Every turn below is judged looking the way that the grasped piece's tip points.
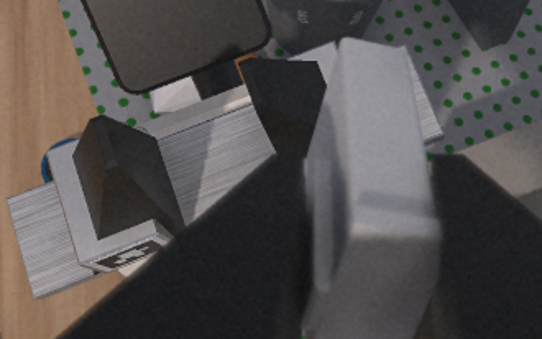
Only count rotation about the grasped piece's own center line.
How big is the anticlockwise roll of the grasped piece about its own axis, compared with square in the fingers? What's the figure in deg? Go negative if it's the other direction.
-15
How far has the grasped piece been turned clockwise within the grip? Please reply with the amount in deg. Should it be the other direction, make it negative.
15
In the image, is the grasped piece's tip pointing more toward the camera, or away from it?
away
